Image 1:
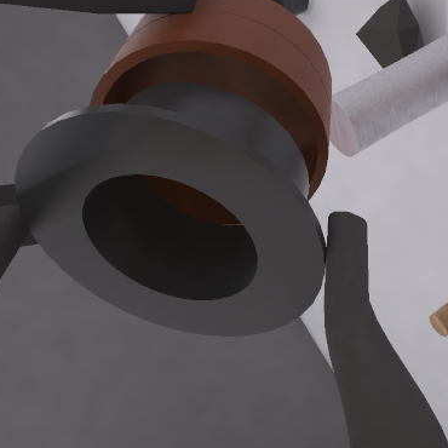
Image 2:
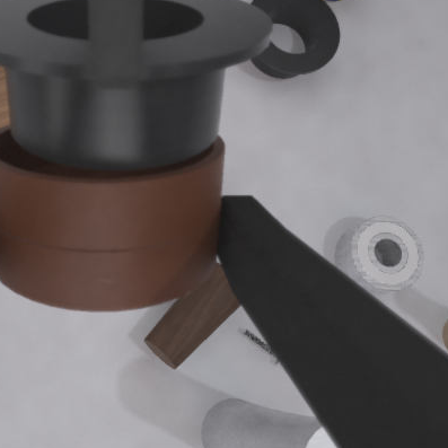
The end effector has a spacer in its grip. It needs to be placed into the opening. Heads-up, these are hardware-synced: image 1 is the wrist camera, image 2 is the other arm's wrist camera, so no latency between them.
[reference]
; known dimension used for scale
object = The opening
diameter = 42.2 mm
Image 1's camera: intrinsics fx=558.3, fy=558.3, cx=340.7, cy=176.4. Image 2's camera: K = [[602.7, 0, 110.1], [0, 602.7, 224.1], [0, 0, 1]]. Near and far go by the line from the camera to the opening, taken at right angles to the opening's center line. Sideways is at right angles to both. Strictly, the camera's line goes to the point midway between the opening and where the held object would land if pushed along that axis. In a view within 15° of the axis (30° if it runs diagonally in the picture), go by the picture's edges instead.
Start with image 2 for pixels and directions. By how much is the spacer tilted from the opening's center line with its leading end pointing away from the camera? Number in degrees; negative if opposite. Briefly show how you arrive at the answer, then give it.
If it were straight, the spacer would be seen about 75° from end-on
It's seen about 67° from end-on
Its rear end leans 75 - 67 = 8° nearer to the camera, so its leading end points further from the camera
Answer: 8
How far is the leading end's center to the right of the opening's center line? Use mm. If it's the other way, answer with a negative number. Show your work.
Leading end at (114, 121), opening at (102, 140)
Gap along the axis ≈ 3.6 mm
Pushed straight in, it lands at (114, 140)
Its miss has a component of 12.3 px to the right
Scale that way ≈ 5.22 px/mm
Offset = 12.3 / 5.22 = 2.4 mm
Answer: 2.4
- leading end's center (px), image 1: (210, 170)
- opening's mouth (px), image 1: (210, 148)
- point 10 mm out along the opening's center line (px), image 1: (199, 182)
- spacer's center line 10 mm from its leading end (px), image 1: (191, 205)
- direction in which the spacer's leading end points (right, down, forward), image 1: [0.17, -0.64, 0.75]
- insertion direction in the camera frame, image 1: [0.02, -0.65, 0.76]
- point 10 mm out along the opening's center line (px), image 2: (101, 88)
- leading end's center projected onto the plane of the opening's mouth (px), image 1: (213, 158)
